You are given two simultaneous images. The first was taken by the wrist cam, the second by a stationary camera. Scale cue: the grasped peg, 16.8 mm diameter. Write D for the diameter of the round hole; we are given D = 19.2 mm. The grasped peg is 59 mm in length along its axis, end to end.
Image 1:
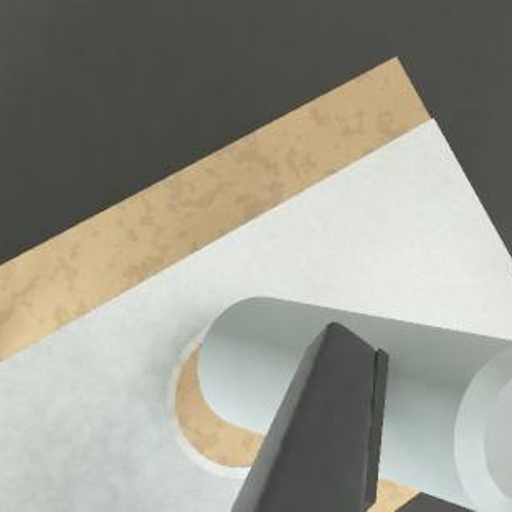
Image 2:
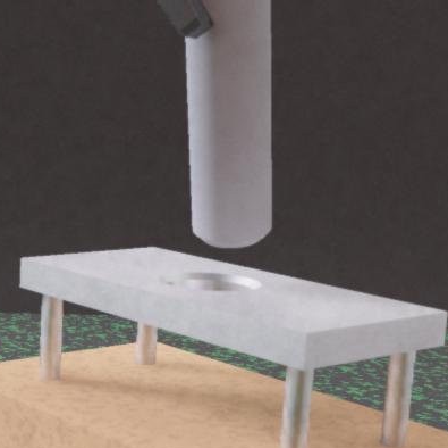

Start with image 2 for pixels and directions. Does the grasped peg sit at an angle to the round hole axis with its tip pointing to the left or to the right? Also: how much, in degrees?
Right, 5°
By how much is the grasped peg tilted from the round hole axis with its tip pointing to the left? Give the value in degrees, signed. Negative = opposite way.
-5
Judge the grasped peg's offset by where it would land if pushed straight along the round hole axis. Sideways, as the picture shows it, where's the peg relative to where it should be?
Too far right
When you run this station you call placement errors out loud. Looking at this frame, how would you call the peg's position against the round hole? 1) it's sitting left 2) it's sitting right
2
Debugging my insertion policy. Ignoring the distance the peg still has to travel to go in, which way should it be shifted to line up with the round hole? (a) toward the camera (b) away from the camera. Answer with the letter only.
a
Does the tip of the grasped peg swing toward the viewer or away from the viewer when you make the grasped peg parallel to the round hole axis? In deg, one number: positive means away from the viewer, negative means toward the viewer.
-16
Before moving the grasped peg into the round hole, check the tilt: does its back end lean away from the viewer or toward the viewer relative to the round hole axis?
Toward
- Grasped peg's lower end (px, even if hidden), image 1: (249, 359)
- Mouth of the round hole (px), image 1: (246, 396)
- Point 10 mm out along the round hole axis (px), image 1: (264, 395)
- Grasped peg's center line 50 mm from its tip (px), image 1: (480, 420)
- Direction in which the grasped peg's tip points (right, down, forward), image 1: [-0.61, 0.06, 0.79]
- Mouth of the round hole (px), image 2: (209, 281)
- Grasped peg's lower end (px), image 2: (232, 235)
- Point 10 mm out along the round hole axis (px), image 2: (212, 235)
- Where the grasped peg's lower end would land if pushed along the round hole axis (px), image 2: (229, 280)
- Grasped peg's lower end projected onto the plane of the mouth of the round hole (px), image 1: (232, 361)
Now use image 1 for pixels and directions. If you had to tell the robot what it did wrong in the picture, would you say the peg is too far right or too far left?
I'd say it's too far left.
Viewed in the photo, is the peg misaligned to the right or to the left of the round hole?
Left
